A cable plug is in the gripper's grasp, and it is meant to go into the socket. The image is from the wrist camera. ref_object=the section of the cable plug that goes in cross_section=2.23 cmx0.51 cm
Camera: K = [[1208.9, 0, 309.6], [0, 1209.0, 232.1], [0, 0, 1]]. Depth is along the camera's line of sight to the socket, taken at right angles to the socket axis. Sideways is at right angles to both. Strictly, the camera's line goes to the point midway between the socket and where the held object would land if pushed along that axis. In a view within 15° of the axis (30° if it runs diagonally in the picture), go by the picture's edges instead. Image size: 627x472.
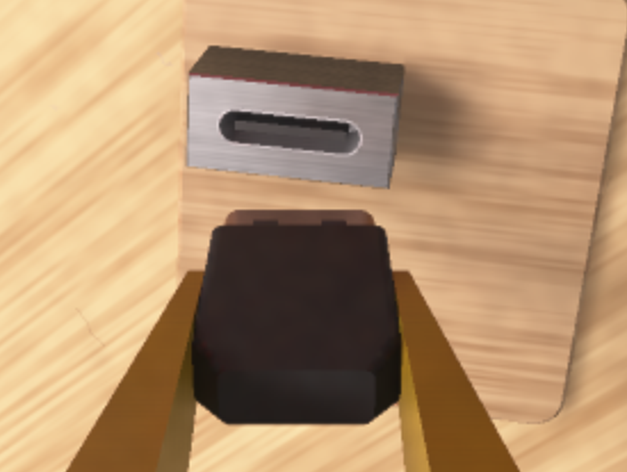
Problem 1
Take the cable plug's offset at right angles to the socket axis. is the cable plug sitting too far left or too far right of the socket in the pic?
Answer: too far right
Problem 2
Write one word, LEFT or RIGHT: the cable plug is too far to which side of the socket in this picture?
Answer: RIGHT
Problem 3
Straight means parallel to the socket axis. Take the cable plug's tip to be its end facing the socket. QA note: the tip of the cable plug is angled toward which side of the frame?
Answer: Left
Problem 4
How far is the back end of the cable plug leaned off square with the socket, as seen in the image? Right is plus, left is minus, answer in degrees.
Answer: 7°
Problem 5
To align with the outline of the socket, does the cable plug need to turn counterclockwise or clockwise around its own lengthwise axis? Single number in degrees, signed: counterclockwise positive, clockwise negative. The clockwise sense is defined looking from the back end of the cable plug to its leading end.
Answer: -4
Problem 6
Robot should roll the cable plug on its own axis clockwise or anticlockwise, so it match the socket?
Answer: clockwise
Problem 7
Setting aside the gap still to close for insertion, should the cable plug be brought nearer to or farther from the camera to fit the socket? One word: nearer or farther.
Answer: nearer
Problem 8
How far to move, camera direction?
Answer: 7 mm toward the camera.
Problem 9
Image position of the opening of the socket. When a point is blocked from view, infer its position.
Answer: (289, 132)
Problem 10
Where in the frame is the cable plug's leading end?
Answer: (299, 224)
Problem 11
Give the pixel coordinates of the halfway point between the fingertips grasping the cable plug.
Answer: (298, 292)
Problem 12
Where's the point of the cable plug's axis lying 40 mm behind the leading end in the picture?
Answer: (297, 361)
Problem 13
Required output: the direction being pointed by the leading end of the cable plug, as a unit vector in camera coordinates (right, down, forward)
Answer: [0.00, -0.41, 0.91]
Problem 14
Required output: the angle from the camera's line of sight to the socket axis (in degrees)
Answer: 21 deg
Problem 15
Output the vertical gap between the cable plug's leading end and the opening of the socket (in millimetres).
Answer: 16 mm
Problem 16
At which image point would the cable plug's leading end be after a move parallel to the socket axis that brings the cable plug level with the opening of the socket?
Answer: (314, 184)
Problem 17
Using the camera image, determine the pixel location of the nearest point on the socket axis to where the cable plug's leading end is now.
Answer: (272, 169)
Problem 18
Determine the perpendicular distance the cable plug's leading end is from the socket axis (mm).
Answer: 9 mm
